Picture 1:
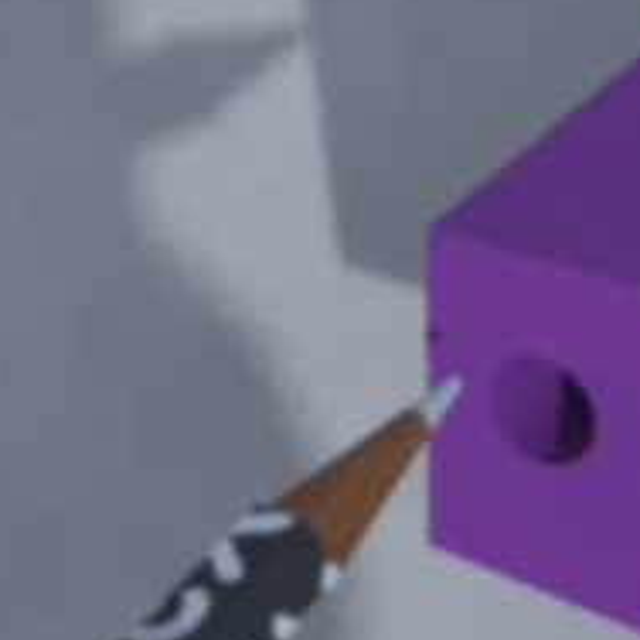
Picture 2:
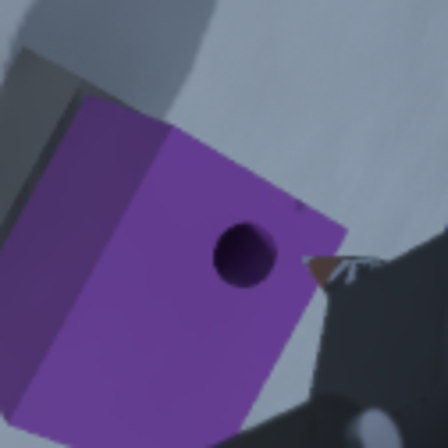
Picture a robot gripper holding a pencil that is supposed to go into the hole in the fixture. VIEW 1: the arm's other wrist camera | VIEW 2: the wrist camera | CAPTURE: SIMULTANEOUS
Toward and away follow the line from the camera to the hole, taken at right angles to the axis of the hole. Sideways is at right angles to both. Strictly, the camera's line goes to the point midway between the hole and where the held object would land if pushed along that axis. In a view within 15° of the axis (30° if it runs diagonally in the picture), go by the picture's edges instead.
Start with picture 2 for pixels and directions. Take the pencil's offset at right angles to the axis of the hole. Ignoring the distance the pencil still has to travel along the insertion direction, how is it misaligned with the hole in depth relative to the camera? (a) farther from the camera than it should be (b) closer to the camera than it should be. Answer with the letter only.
a

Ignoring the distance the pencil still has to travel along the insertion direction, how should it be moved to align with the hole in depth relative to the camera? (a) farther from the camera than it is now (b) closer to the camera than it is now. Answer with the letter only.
b

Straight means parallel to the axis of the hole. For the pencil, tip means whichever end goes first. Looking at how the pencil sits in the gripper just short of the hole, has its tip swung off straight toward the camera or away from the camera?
Its tip has swung 6° away from the camera.

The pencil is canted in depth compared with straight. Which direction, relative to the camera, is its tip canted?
Away from the camera
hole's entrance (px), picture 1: (541, 412)
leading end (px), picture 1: (455, 381)
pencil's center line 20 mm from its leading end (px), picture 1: (311, 531)
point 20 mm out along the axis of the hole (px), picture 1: (401, 537)
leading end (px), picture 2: (305, 259)
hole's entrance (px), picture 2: (245, 255)
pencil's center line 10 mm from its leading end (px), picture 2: (326, 270)
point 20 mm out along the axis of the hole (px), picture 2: (296, 283)
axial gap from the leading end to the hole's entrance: 7.1 mm
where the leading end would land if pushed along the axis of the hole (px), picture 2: (287, 250)
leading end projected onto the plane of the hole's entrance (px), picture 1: (505, 339)
